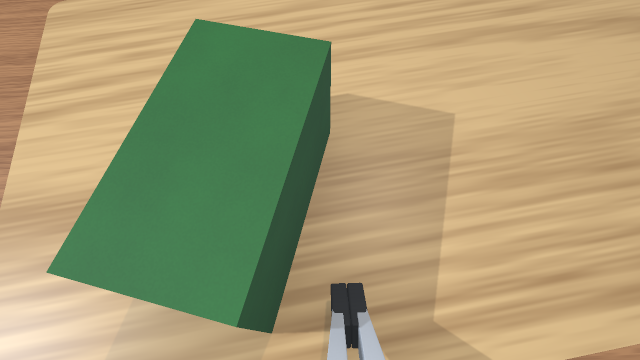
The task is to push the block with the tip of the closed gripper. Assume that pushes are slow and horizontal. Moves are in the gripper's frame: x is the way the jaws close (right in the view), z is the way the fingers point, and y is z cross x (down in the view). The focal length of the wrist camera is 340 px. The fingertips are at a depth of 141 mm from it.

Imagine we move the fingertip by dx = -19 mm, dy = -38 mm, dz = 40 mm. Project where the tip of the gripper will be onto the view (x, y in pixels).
[300, 176]

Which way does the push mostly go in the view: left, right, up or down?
up

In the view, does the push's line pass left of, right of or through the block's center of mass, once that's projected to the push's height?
Right of it

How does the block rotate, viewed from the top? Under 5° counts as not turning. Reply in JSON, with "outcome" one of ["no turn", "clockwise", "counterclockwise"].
{"outcome": "counterclockwise"}
